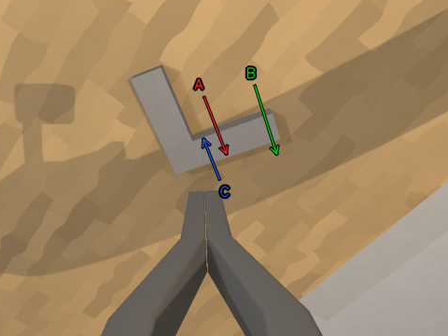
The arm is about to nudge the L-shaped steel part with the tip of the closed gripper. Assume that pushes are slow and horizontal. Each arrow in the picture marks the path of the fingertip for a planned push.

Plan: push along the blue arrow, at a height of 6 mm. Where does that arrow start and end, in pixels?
From (219, 179) to (203, 139)

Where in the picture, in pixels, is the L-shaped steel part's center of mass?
(198, 128)

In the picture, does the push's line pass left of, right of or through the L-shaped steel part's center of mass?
Through it

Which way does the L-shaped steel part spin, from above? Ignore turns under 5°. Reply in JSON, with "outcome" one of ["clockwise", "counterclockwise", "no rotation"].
{"outcome": "no rotation"}
